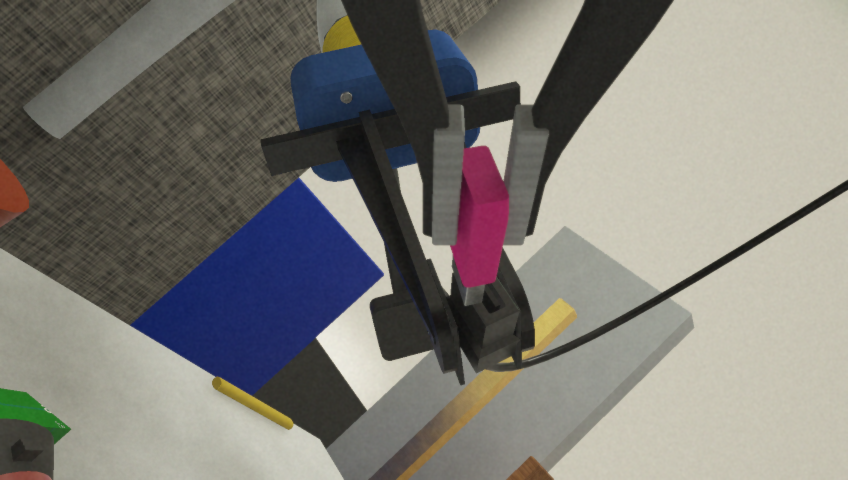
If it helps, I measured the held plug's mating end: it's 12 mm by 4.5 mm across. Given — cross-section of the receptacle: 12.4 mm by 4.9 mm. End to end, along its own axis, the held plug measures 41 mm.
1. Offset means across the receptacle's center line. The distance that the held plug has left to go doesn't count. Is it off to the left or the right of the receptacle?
left
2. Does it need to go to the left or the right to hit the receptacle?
right
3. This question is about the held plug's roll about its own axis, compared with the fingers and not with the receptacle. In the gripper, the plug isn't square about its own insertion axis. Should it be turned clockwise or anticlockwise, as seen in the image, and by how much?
clockwise, 14°
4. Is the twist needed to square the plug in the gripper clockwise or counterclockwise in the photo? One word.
clockwise
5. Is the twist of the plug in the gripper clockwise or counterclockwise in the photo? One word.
counterclockwise
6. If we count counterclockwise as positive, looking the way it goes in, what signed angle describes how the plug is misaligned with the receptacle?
-13°
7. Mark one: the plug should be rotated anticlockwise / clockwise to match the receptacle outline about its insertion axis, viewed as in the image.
anticlockwise
